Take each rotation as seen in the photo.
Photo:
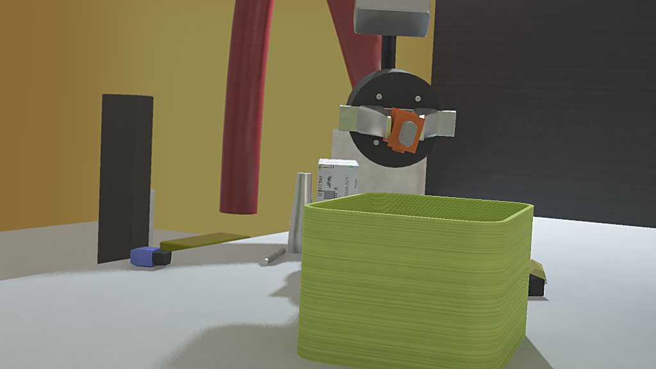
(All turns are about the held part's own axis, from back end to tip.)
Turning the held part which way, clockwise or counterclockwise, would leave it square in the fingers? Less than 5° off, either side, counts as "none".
counterclockwise

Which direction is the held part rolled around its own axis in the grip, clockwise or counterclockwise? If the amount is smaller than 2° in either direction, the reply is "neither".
clockwise
